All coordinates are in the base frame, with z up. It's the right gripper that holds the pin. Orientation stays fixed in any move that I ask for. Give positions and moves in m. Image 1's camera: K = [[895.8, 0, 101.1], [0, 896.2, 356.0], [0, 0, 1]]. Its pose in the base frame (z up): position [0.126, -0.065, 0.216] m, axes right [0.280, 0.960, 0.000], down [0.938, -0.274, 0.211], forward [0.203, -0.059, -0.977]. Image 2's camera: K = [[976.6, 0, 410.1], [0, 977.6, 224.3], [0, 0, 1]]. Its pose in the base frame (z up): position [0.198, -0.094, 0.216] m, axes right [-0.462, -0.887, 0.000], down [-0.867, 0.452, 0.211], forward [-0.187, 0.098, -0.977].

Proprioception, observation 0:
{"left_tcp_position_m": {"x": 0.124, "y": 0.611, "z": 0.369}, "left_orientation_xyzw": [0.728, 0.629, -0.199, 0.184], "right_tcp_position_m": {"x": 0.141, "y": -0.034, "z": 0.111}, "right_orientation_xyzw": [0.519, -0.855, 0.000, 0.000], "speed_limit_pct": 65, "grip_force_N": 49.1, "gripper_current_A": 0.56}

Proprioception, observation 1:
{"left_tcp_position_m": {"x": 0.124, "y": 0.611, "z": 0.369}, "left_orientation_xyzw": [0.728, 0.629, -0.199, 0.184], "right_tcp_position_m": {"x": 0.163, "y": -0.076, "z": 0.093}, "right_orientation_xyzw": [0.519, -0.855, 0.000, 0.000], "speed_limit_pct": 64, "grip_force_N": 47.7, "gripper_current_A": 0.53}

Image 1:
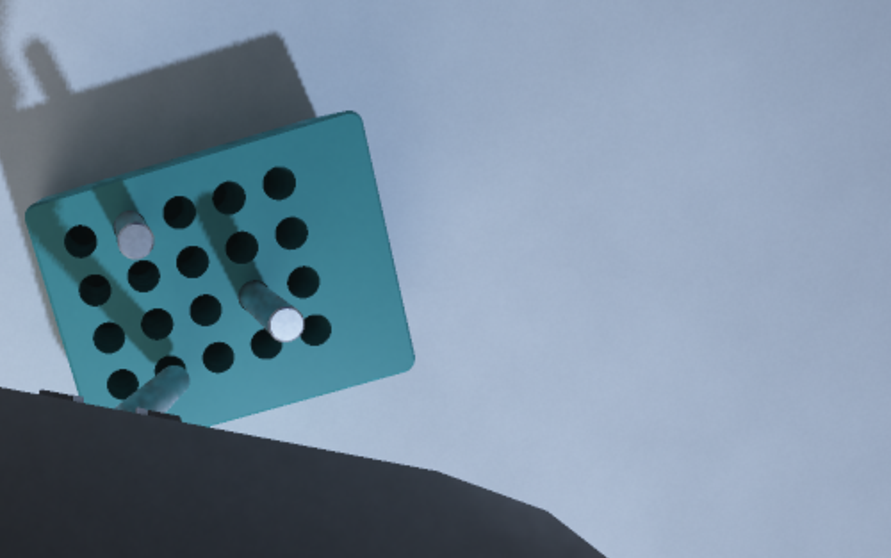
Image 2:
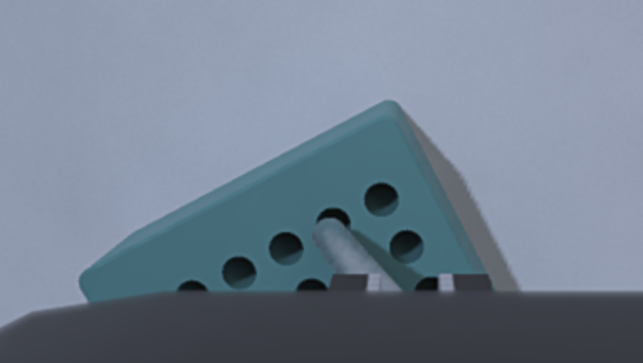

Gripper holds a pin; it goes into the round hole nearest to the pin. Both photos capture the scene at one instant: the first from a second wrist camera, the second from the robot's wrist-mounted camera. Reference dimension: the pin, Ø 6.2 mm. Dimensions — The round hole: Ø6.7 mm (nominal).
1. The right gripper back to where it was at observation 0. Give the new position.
{"x": 0.141, "y": -0.034, "z": 0.111}
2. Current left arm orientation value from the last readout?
[0.728, 0.629, -0.199, 0.184]
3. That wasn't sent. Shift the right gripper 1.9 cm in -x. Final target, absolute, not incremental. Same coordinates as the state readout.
{"x": 0.144, "y": -0.076, "z": 0.093}
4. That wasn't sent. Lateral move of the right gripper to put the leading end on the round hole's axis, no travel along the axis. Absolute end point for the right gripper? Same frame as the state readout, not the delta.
{"x": 0.163, "y": -0.076, "z": 0.093}
